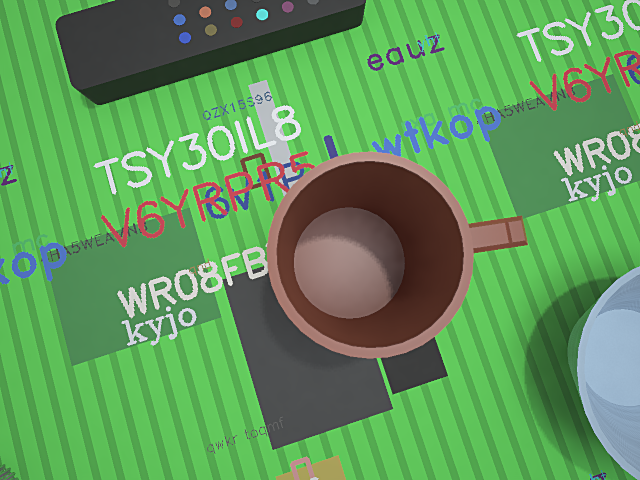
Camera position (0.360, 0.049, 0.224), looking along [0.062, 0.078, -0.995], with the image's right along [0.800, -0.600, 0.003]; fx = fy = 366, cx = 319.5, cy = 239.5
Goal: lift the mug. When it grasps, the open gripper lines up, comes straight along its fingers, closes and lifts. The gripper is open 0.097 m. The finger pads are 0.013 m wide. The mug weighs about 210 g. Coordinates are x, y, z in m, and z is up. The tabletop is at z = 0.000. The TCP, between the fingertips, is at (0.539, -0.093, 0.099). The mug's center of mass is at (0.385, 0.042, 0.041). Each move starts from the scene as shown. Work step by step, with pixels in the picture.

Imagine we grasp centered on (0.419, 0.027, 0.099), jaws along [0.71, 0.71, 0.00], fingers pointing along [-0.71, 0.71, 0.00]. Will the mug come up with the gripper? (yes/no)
Open fingertips: (480, 366) and (506, 90)
Their height above the table: 0.099 m
Way in: clear.
Between the pads: nothing. They close 0.004 m short of it.
Answer: no

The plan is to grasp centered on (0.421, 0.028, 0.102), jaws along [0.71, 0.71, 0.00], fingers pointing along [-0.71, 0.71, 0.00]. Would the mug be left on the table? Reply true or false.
Open fingertips: (487, 363) and (514, 82)
Their height above the table: 0.102 m
Way in: clear.
Between the pads: nothing. They close 0.013 m to the side of it.
Answer: true
